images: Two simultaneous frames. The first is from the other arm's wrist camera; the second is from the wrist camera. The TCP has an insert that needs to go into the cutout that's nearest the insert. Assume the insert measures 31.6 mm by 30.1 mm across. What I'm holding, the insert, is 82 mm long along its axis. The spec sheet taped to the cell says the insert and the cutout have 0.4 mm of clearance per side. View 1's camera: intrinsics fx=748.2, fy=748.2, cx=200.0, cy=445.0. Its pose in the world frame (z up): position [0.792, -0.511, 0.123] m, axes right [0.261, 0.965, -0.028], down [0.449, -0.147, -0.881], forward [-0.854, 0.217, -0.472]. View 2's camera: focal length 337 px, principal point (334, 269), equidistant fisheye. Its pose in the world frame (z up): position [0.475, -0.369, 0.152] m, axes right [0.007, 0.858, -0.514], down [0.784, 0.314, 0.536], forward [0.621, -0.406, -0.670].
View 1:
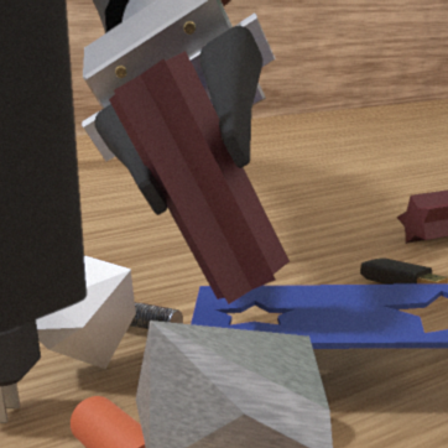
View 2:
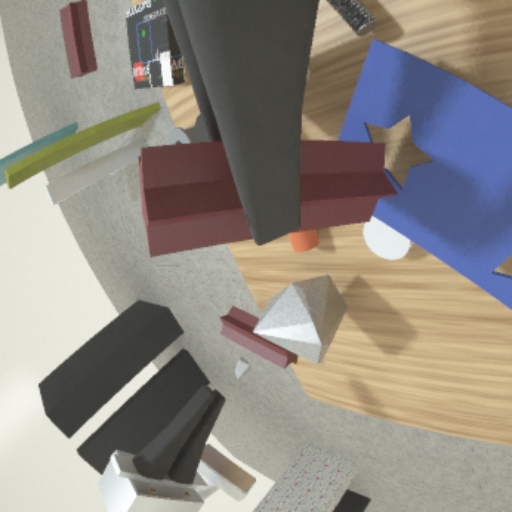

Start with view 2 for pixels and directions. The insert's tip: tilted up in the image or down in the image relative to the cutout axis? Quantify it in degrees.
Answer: 11° down
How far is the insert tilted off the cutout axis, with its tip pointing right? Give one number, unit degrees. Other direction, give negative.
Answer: 25
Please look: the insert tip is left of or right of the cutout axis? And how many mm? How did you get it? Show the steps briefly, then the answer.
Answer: Tip at (368, 179), cutout at (393, 151)
Gap along the axis ≈ 14.7 mm
Pushed straight in, it lands at (383, 168)
Its miss has a component of 8.2 px left
Scale that way ≈ 2.27 px/mm
Offset = 8.2 / 2.27 = 3.6 mm
Answer: 3.6 mm left
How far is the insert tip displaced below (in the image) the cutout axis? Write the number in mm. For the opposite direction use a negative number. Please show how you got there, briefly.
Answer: Tip at (368, 179), cutout at (393, 151)
Gap along the axis ≈ 14.7 mm
Pushed straight in, it lands at (383, 168)
Its miss has a component of 18.7 px down in the image
Scale that way ≈ 2.24 px/mm
Offset = 18.7 / 2.24 = 8.3 mm
Answer: 8.3
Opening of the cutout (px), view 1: (254, 313)
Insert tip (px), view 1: (252, 283)
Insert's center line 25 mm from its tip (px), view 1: (221, 224)
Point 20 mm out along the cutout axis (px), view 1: (254, 263)
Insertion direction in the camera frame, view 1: [0.03, 0.88, 0.47]
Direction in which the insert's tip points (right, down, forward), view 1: [0.48, 0.81, 0.34]
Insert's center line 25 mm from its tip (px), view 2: (313, 182)
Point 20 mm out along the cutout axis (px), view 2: (372, 165)
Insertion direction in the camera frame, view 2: [0.51, -0.54, 0.67]
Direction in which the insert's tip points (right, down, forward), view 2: [0.82, -0.19, 0.55]
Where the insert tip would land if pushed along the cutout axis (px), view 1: (252, 320)
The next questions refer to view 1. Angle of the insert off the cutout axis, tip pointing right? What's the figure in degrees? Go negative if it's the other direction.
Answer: 27
